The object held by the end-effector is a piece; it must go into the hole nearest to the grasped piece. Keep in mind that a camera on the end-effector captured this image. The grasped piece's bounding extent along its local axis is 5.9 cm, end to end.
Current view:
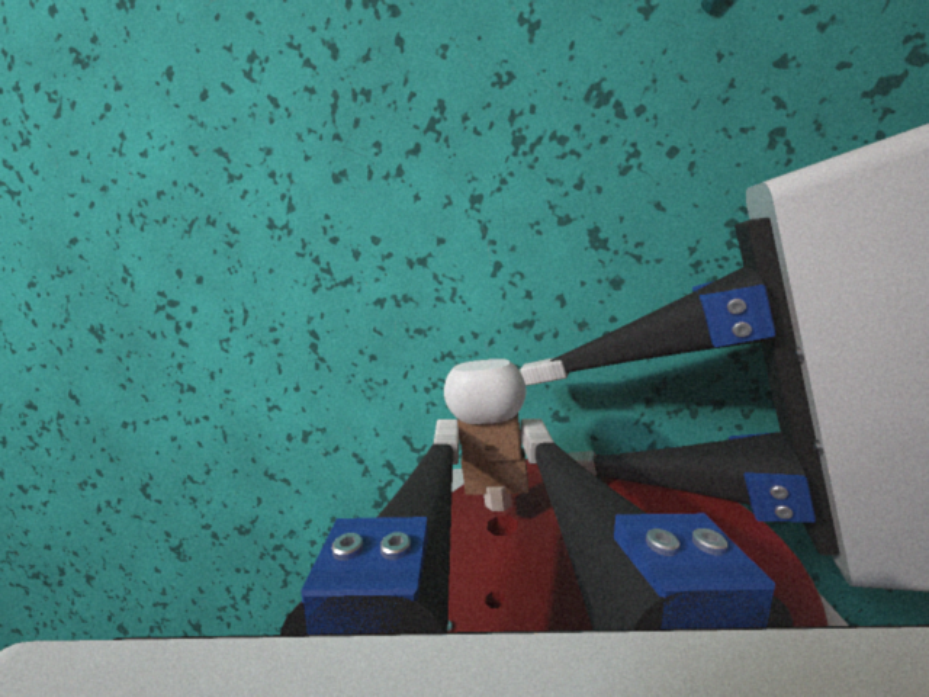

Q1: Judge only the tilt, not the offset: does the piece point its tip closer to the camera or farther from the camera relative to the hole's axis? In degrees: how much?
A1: 0°
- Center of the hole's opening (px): (502,525)
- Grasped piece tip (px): (499,503)
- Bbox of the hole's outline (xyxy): [487, 515, 517, 535]
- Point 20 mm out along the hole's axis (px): (496,481)
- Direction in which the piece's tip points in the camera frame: [0.13, 0.97, 0.18]
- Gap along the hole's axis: 10.1 mm
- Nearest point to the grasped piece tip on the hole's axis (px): (499,503)
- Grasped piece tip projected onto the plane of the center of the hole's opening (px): (502,525)
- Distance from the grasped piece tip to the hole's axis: 0.2 mm
